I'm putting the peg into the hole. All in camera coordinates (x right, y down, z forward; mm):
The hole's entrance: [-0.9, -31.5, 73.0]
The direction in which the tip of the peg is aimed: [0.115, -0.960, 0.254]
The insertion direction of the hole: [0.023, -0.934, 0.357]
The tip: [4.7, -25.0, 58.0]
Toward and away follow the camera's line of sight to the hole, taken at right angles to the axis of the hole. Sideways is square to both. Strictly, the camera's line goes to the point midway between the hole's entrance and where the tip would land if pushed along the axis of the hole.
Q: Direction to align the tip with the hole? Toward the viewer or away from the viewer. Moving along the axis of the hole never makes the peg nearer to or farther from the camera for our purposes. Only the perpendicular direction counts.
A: Away

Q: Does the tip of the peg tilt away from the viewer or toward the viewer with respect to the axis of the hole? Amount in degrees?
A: Toward, 6°

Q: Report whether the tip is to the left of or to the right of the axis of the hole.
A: Right

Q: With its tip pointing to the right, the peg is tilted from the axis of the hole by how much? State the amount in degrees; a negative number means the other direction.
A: +5
